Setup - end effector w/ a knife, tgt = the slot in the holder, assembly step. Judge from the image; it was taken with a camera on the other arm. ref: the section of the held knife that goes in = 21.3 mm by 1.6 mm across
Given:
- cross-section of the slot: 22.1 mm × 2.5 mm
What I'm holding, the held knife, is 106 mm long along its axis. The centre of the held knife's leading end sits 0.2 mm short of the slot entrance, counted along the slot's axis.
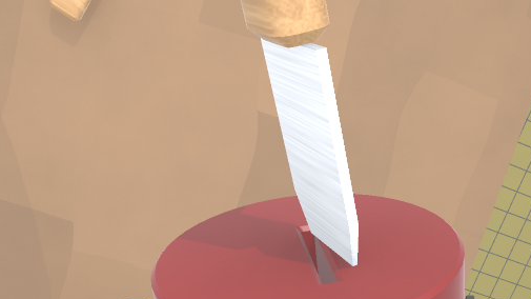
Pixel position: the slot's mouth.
[317, 251]
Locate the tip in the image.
[333, 247]
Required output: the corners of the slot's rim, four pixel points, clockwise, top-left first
[300, 228], [313, 226], [337, 279], [322, 281]
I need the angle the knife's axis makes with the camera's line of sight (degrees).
62.5°
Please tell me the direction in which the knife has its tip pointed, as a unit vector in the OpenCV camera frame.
[0.14, 0.86, 0.49]
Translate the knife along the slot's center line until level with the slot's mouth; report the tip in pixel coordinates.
[333, 249]
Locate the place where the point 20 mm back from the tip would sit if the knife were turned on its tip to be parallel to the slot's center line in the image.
[323, 135]
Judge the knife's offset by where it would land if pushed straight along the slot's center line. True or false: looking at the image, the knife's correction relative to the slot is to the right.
False
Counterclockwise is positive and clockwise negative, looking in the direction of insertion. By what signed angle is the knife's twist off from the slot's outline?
+14.6°
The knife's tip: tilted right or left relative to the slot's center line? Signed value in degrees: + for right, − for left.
5.9
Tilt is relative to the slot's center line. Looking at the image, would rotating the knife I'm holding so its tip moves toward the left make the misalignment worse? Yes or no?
No
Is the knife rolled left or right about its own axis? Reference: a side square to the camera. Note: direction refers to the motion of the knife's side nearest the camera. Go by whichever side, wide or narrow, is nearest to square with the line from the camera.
Right
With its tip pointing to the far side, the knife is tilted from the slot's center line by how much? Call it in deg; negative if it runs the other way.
2.3
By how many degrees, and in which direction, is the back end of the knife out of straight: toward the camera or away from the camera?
2.3°, toward the camera
